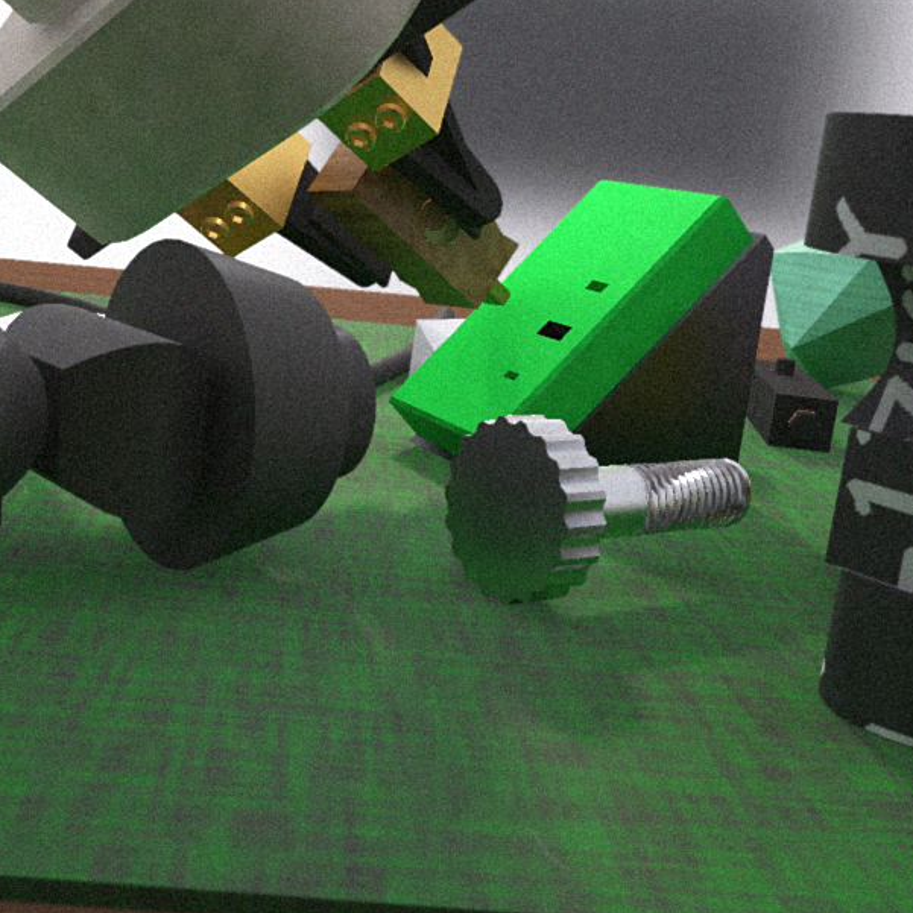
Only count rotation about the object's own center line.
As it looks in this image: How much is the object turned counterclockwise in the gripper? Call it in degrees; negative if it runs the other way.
-31

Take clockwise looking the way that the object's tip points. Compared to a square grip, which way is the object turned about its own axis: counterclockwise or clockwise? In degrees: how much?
clockwise, 31 deg

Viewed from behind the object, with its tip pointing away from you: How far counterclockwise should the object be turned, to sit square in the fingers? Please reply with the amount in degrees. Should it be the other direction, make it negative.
+31
